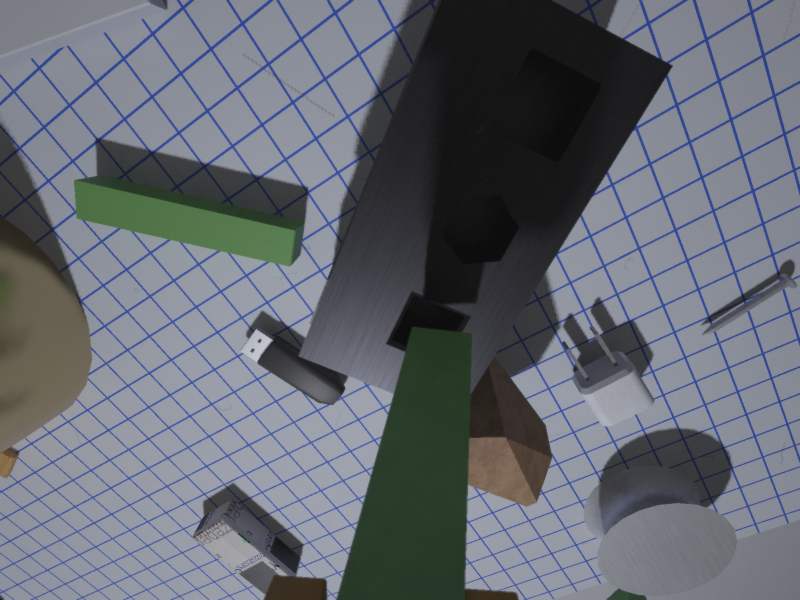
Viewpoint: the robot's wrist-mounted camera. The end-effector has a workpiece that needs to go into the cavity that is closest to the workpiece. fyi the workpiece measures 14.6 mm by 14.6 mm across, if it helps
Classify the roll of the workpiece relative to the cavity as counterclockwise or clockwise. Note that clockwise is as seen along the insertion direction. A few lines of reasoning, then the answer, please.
Across its leading end, its midline runs from [413, 351] to [467, 357]
Matched to the cavity, that would run from [415, 342] to [464, 365]
So it's rolled about 22° counterclockwise
Answer: counterclockwise

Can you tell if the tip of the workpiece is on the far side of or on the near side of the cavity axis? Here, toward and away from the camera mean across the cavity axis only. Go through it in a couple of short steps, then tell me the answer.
Leading end at [439, 354], cavity at [427, 330]
Gap along the axis ≈ 14.9 mm
Pushed straight in, it lands at [437, 327]
Its miss has a component of 2.2 px to the near side
Scale that way ≈ 3.16 px/mm
Offset = 2.2 / 3.16 = 0.7 mm
Answer: near side

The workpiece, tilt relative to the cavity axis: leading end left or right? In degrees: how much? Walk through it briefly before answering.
Leading end at [439, 354]
50 mm back along its center line: [413, 535]
If it were straight, that would be at [454, 527]
The difference has a component of 42.2 px left
At about 6.8 px/mm, that's 42.2 / 6.8 = 6.2 mm
Its tail end leans asin(6.2 / 50) = 7° that way, so its leading end points right
Answer: right, 7°

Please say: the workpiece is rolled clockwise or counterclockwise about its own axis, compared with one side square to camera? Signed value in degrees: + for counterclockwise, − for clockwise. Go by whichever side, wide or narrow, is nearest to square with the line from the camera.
3

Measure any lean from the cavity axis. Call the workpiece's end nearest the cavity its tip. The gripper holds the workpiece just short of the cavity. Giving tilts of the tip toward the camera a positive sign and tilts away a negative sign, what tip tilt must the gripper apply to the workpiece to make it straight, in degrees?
-2°

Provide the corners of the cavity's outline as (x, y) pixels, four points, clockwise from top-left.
[413, 296], [465, 318], [440, 362], [391, 342]

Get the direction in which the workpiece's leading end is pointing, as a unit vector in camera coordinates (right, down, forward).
[0.16, -0.43, 0.89]
